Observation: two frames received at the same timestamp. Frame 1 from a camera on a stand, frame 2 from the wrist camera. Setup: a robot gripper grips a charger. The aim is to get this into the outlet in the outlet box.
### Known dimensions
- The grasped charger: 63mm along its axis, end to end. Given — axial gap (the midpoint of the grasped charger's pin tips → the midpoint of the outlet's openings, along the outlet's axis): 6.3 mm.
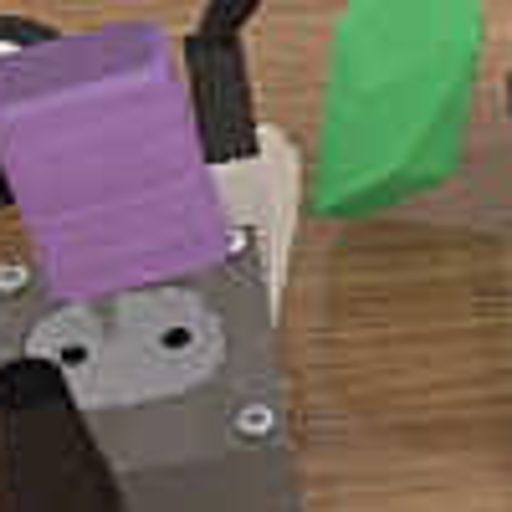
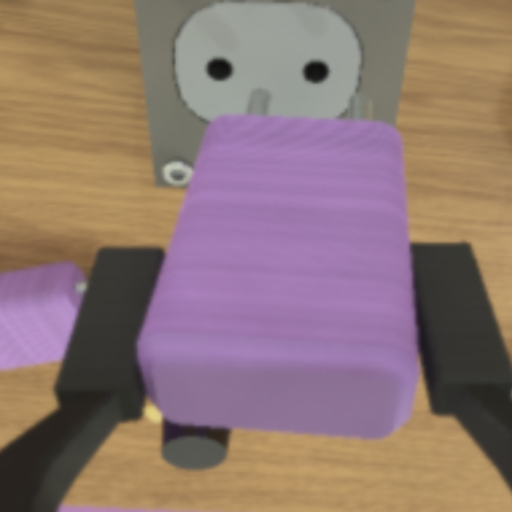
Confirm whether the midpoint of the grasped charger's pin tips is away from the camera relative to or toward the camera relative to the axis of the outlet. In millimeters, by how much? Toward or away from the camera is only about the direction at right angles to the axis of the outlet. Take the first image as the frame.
toward, 3 mm
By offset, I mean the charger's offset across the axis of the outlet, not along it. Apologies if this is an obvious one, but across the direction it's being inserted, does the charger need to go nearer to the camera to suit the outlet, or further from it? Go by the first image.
further
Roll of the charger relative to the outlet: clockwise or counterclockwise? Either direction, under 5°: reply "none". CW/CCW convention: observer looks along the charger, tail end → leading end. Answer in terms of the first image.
none
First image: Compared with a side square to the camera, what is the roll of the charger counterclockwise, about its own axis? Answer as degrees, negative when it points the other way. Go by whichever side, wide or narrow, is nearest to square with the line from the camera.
-6
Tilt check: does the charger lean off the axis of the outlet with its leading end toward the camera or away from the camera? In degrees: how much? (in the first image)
0°
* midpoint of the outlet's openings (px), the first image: (124, 346)
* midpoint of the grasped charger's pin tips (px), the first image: (165, 322)
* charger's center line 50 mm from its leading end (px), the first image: (91, 119)
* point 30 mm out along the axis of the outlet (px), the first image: (97, 225)
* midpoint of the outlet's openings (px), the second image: (267, 70)
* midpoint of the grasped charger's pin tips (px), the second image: (310, 98)
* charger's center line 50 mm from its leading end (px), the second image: (285, 310)
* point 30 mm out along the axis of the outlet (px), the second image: (265, 168)
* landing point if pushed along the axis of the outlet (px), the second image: (309, 80)
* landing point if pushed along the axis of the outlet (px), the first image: (170, 347)
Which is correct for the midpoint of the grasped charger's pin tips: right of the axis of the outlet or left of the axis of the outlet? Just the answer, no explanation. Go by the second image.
right
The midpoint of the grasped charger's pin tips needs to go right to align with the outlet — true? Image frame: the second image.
no
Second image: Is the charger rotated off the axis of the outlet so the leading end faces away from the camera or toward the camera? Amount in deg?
0°
